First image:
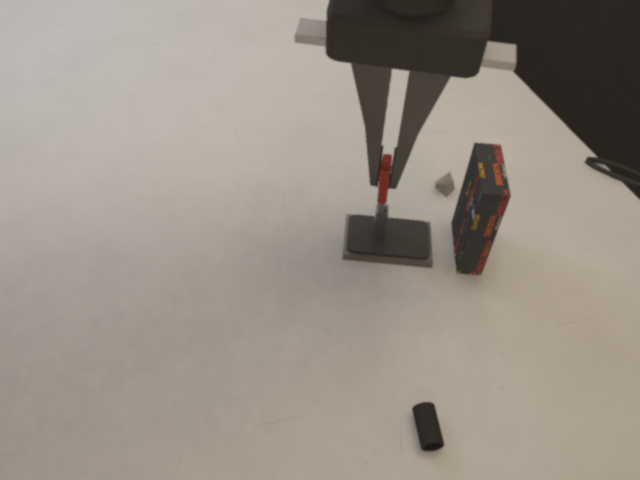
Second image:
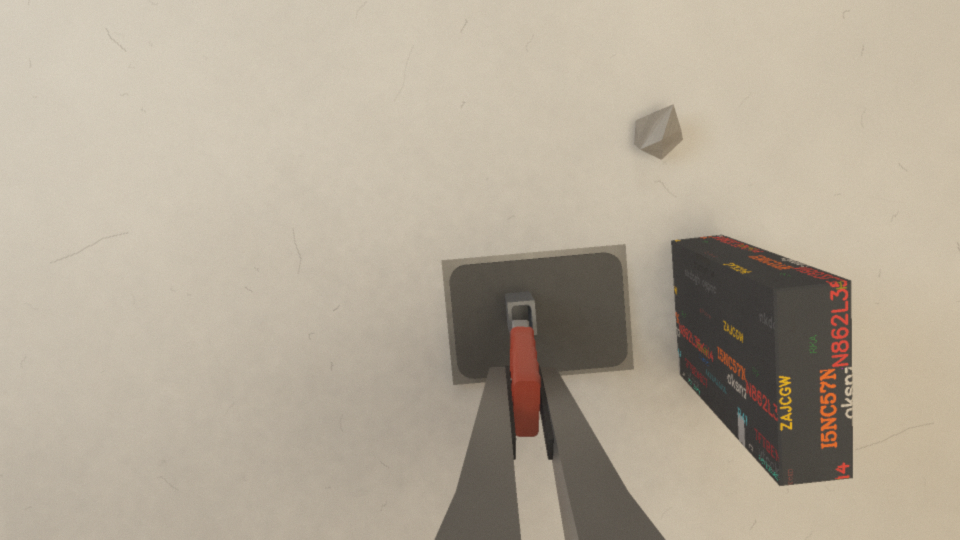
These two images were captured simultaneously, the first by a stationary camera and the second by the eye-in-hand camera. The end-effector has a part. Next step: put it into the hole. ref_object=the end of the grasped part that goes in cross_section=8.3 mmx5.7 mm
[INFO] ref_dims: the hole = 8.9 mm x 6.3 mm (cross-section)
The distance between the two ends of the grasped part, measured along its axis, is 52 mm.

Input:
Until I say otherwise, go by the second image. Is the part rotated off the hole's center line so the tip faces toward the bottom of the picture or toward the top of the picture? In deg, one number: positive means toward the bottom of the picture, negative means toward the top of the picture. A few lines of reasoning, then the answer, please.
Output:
Tip at (520, 331)
50 mm back along its center line: (526, 404)
If it were straight, that would be at (531, 368)
The difference has a component of 37.6 px toward the bottom of the picture
At about 3.76 px/mm, that's 37.6 / 3.76 = 10.0 mm
Its tail end leans asin(10.0 / 50) = 12° that way, so its tip points toward the top of the picture
Answer: -12

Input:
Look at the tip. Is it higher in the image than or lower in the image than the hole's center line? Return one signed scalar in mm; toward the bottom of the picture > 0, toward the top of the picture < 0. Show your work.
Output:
Tip at (520, 331), hole at (522, 318)
Gap along the axis ≈ 2.9 mm
Pushed straight in, it lands at (519, 329)
Its miss has a component of 10.8 px toward the bottom of the picture
Scale that way ≈ 2.91 px/mm
Offset = 10.8 / 2.91 = 3.7 mm
Answer: 3.7

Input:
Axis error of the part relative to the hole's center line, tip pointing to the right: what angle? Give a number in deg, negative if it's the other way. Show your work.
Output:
Tip at (520, 331)
50 mm back along its center line: (526, 404)
If it were straight, that would be at (531, 368)
The difference has a component of 4.9 px to the left
At about 3.84 px/mm, that's 4.9 / 3.84 = 1.3 mm
Its tail end leans asin(1.3 / 50) = 1° that way, so its tip points to the right
Answer: 1

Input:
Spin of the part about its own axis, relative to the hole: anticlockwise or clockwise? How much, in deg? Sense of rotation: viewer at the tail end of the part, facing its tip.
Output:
Clockwise, 5°
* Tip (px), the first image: (381, 209)
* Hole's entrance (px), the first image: (382, 209)
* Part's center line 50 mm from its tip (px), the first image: (386, 164)
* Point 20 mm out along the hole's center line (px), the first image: (385, 188)
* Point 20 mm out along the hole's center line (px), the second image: (526, 329)
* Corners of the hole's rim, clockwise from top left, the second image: (511, 306), (530, 304), (532, 330), (514, 332)
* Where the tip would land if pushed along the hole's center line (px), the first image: (380, 211)
